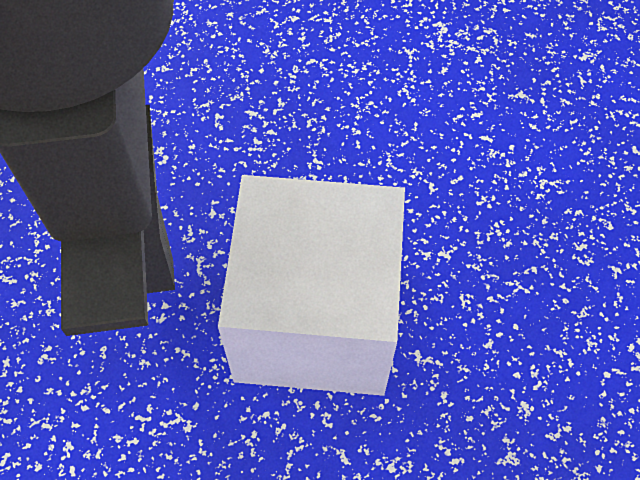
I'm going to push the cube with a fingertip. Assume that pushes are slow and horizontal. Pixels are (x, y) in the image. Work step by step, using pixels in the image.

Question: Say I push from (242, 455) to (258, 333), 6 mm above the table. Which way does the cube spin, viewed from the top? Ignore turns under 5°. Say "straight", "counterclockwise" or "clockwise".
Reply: Center of mass: (315, 289)
Looking along the push, its line passes 22 mm left of the center of mass.
Pushing on the left turns it clockwise.
Answer: clockwise
